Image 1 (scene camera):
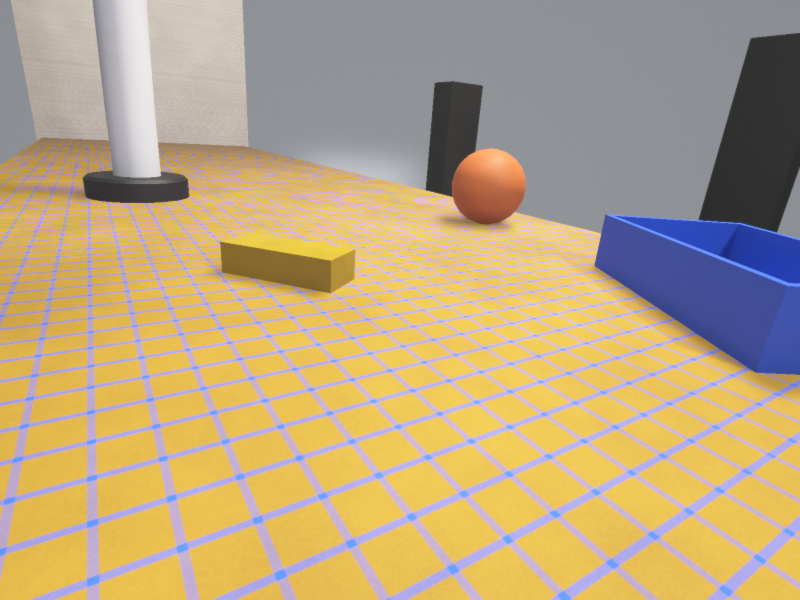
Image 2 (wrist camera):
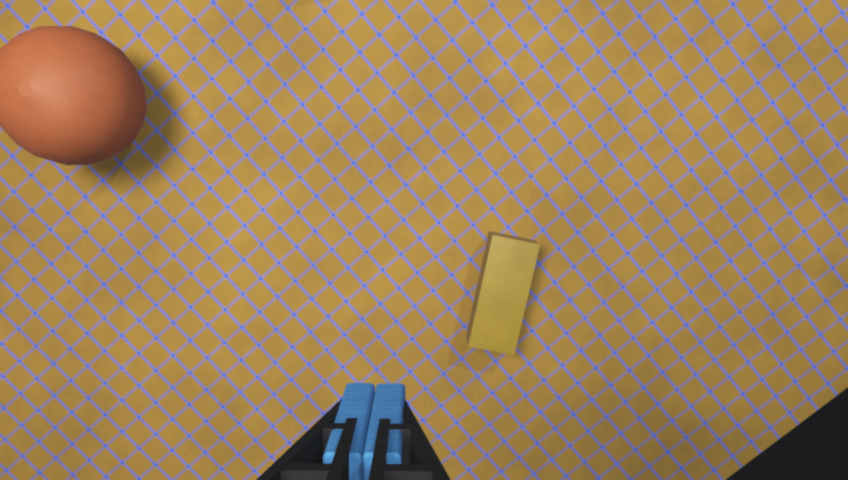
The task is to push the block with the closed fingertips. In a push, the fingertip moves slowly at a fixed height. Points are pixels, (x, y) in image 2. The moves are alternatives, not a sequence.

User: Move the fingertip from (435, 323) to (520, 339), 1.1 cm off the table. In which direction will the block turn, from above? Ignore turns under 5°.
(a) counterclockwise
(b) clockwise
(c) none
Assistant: a

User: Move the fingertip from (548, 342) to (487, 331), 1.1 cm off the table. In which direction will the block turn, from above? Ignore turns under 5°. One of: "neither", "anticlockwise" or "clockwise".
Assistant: clockwise

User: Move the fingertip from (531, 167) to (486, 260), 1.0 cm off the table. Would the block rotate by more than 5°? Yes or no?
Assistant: Yes

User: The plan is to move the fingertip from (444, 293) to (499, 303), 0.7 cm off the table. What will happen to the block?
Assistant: It slides, and turns counterclockwise by about 30° (seen from above).

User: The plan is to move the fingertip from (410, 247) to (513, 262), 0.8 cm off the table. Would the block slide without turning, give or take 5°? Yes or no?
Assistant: No

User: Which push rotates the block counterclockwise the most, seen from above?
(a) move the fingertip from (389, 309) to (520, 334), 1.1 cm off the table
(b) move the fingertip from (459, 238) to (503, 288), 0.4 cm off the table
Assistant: (a)

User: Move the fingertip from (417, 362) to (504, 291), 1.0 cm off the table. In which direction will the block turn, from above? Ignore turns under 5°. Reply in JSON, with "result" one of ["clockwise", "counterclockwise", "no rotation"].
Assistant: {"result": "counterclockwise"}

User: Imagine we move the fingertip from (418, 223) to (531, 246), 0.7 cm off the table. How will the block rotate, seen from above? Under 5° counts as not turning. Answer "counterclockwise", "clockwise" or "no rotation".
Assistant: clockwise

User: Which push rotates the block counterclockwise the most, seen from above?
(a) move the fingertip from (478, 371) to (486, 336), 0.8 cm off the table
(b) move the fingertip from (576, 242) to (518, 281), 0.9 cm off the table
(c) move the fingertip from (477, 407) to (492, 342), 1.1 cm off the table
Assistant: (b)
